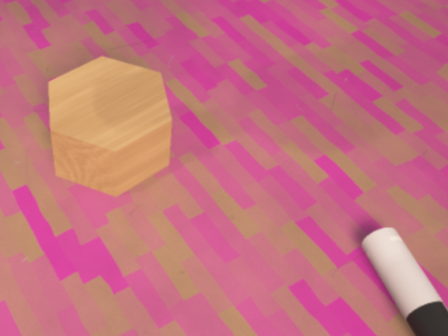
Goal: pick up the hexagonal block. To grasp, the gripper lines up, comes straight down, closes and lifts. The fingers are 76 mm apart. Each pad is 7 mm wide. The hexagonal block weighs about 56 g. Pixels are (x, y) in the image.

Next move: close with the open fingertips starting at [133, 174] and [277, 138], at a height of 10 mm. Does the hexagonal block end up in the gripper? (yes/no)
no
